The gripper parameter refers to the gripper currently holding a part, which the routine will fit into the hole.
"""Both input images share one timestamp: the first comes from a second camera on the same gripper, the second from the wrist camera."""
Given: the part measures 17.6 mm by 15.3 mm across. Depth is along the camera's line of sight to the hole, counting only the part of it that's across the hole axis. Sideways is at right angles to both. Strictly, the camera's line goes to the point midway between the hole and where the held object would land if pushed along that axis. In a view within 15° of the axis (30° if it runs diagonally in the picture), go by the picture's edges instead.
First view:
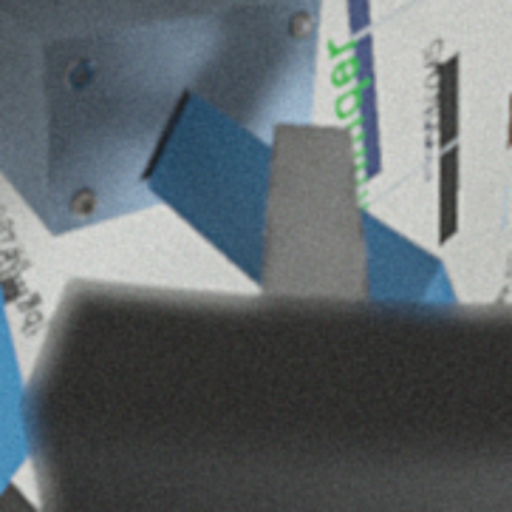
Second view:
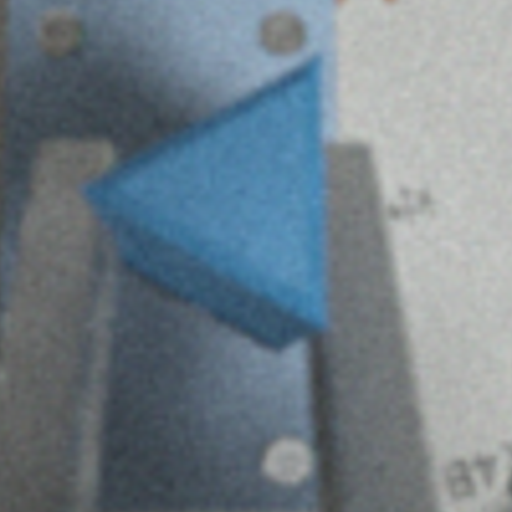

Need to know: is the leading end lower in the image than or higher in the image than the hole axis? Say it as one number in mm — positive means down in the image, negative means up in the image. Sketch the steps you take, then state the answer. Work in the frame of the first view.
Leading end at (188, 144), hole at (184, 141)
Gap along the axis ≈ 1.1 mm
Pushed straight in, it lands at (184, 141)
Its miss has a component of 0.3 px up in the image
Scale that way ≈ 5.92 px/mm
Offset = 0.3 / 5.92 = 0.1 mm
Answer: -0.1
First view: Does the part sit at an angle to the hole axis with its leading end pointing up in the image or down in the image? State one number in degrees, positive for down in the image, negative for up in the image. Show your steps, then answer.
Leading end at (188, 144)
30 mm back along its center line: (301, 231)
If it were straight, that would be at (302, 230)
The difference has a component of 1.2 px down in the image
At about 6.99 px/mm, that's 1.2 / 6.99 = 0.2 mm
Its back end leans asin(0.2 / 30) = 0° that way
Answer: 0
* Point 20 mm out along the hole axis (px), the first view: (255, 196)
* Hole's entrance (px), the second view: (227, 265)
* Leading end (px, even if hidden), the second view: (227, 263)
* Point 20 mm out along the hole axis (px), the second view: (230, 244)
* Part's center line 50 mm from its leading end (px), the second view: (240, 199)
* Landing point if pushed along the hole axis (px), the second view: (227, 264)
